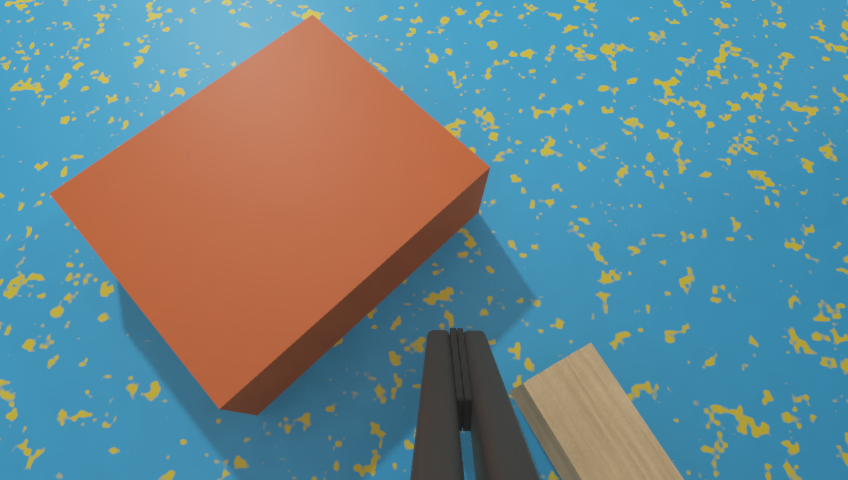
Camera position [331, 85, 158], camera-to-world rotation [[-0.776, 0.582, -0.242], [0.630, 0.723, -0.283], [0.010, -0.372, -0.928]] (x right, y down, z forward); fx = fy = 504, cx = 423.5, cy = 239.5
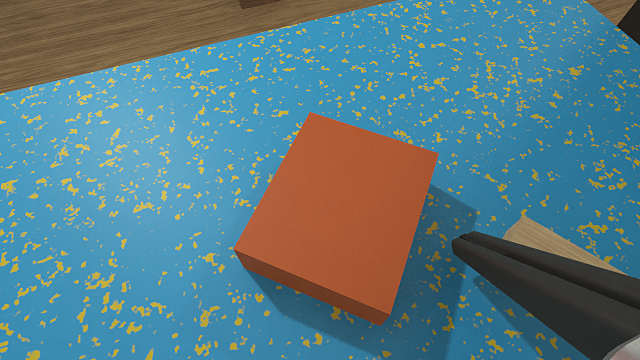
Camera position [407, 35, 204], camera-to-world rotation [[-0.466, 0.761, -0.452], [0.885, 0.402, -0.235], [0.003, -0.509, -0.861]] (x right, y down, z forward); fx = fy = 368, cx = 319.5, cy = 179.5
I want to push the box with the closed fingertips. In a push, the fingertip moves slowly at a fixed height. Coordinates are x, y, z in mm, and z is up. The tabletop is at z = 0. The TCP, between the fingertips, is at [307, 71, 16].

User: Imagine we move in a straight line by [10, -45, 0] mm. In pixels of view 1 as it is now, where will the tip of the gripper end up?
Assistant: [335, 247]

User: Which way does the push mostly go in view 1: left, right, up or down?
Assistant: left

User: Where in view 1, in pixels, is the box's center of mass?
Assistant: [286, 203]

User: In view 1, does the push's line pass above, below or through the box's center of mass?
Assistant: Through it

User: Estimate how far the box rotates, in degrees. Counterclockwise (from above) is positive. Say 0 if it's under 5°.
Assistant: 0
